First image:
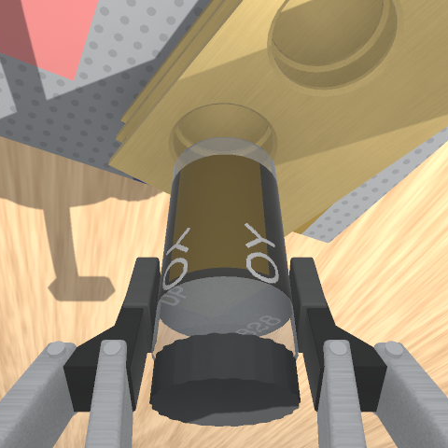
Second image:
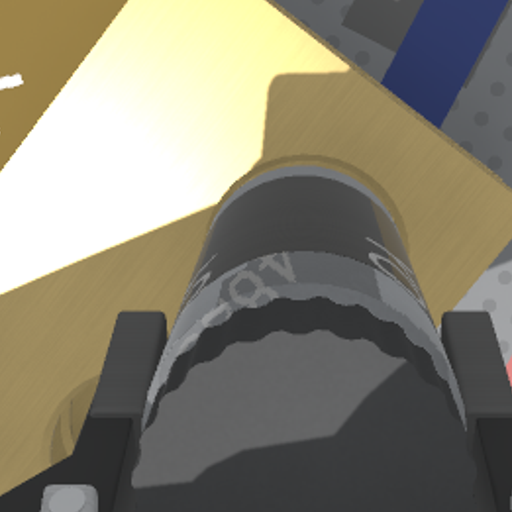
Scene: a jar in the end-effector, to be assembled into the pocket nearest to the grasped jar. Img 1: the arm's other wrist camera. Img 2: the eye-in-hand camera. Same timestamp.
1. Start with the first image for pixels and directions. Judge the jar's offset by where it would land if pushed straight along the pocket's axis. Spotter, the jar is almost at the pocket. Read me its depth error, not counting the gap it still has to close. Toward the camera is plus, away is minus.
-3.2 mm

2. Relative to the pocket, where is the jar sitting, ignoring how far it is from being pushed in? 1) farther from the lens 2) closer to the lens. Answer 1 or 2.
1

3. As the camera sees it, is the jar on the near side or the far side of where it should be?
the far side
